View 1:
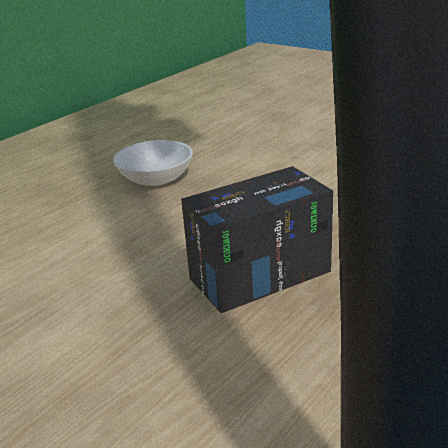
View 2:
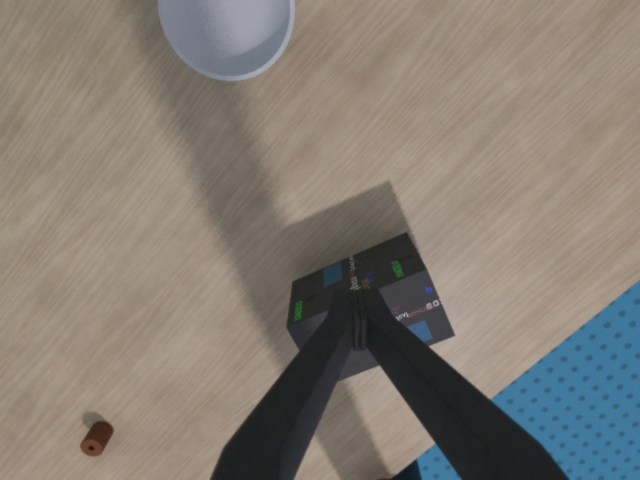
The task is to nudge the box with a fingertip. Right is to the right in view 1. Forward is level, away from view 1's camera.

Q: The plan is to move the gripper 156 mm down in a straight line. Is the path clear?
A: Yes
